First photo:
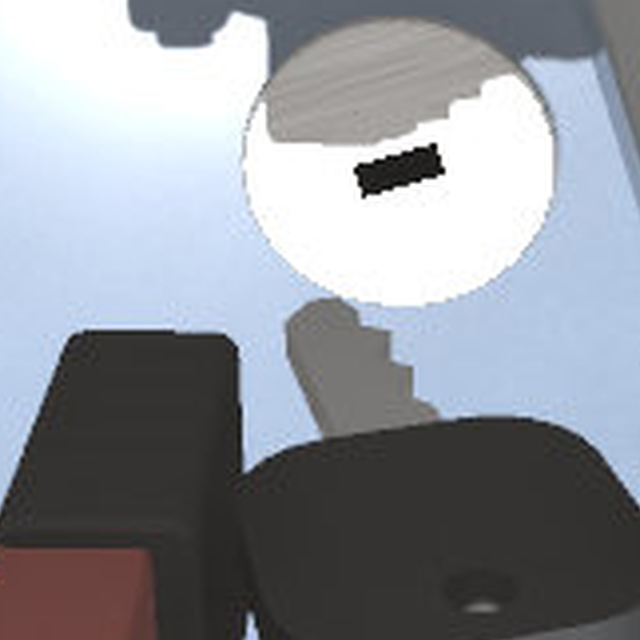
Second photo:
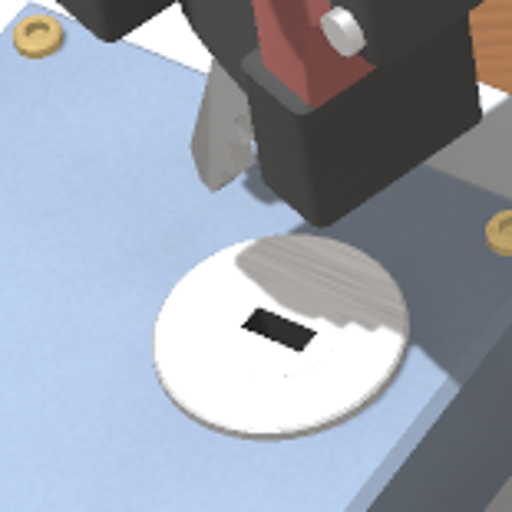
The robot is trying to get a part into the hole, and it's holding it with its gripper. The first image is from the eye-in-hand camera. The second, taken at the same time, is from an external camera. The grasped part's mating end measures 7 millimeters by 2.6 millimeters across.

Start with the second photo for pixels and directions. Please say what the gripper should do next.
Tilt the part's rear end 14° to the left and 11° away from the viewer, pivoting on its tip. Roll it 18° anticlockwise, as seen from its rear end. Move the part 3.7 mm to the right and 3.6 mm toward the viewer. Then guide it straight in.
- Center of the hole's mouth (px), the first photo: (399, 170)
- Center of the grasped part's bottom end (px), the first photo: (324, 314)
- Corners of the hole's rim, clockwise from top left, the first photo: (350, 165), (436, 141), (448, 174), (362, 198)
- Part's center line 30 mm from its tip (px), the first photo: (434, 530)
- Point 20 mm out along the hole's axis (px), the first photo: (391, 291)
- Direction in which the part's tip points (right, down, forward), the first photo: [-0.28, -0.23, 0.93]
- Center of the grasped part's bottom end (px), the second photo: (216, 180)
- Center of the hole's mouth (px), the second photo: (279, 329)
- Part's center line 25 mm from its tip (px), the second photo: (251, 48)
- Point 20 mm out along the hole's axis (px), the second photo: (257, 205)
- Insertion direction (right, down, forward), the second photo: [0.07, 0.74, 0.67]
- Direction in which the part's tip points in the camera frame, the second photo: [-0.20, 0.63, 0.75]
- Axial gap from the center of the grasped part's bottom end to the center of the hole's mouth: 21.1 mm
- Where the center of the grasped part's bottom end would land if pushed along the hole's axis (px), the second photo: (240, 311)
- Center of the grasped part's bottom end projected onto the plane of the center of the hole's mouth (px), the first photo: (342, 184)
